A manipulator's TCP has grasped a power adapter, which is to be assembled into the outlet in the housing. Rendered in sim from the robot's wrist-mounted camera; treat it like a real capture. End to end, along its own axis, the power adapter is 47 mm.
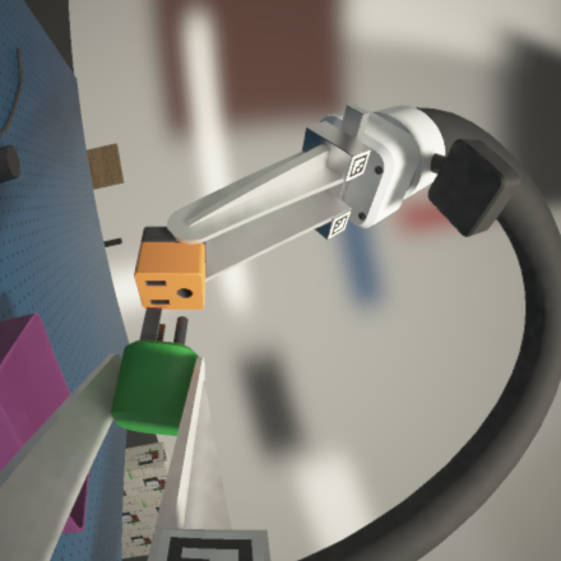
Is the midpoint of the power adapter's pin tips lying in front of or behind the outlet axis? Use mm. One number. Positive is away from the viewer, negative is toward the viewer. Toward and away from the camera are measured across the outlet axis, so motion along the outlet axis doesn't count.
8
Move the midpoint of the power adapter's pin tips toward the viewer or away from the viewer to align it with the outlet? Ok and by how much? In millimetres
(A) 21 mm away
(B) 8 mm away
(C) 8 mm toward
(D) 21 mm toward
C
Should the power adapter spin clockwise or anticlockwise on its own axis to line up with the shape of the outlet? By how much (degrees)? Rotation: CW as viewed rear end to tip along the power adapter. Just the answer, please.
0 degrees
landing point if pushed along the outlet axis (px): [170, 304]
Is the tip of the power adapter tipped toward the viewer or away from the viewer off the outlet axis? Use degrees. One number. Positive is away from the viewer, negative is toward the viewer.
-3
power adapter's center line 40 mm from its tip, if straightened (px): [160, 410]
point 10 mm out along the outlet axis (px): [168, 313]
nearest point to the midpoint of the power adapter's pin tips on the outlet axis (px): [168, 306]
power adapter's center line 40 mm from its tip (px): [153, 411]
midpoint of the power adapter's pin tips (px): [168, 317]
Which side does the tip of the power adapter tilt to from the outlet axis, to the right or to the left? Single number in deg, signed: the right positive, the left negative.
4
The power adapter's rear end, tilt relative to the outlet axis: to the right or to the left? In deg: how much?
left, 4 degrees
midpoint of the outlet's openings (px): [170, 293]
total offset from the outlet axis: 8 mm
